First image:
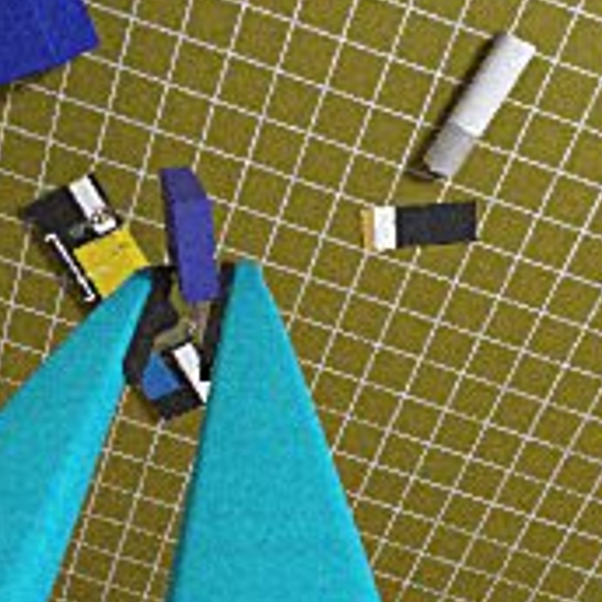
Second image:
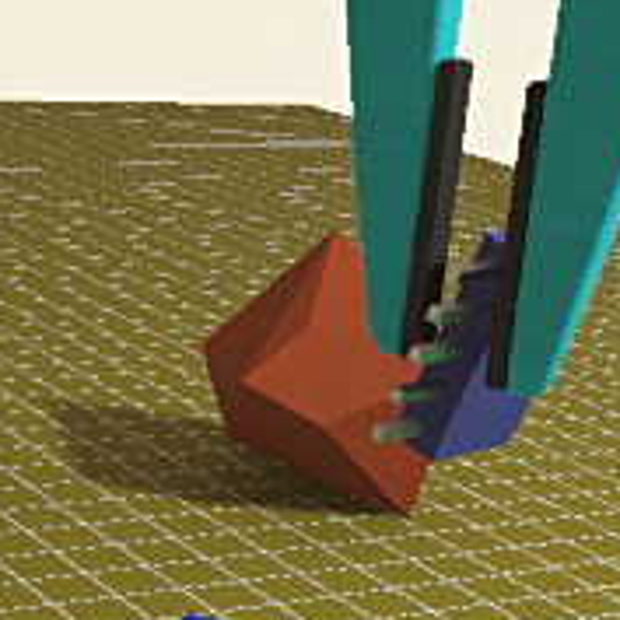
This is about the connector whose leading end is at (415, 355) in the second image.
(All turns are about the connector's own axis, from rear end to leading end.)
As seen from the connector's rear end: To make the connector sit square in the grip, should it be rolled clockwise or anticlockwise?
Clockwise

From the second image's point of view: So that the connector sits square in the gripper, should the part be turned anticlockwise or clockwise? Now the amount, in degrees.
15° anticlockwise

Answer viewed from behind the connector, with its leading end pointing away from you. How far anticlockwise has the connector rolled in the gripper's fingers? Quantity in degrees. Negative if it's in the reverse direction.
15

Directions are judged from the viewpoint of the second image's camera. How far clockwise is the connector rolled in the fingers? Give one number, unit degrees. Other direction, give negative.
15
